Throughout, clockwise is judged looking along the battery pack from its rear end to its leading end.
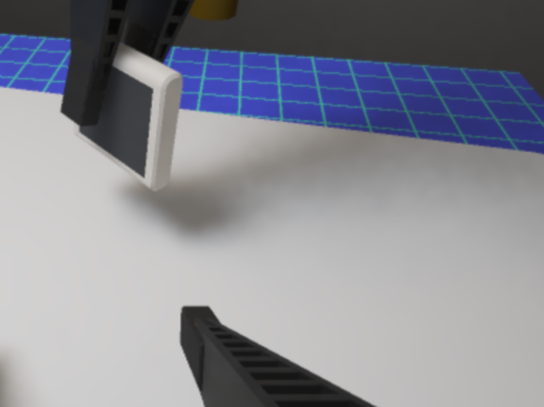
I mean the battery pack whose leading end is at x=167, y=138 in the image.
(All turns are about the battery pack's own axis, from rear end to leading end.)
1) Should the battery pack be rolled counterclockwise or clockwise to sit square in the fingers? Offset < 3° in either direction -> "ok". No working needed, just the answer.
counterclockwise
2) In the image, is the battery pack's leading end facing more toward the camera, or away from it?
toward
